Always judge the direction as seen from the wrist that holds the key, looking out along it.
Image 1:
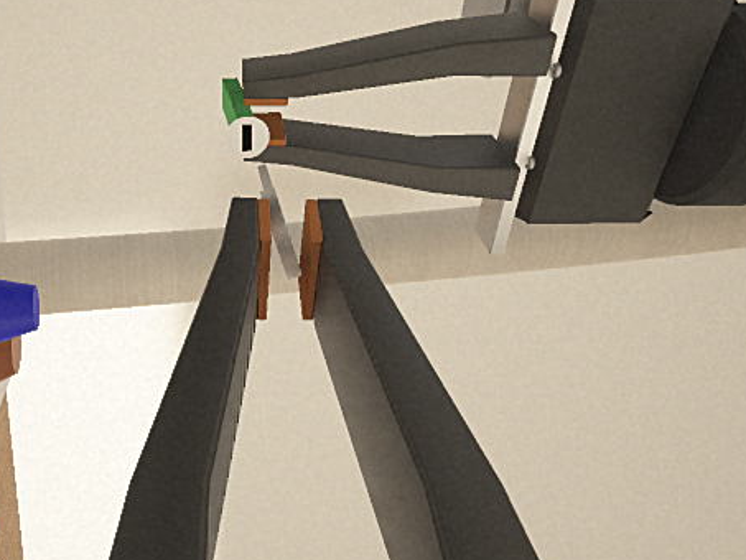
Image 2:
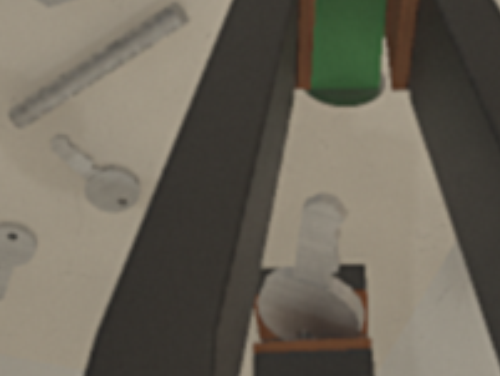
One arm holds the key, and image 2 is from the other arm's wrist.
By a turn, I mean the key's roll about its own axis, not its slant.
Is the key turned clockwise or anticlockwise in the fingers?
anticlockwise
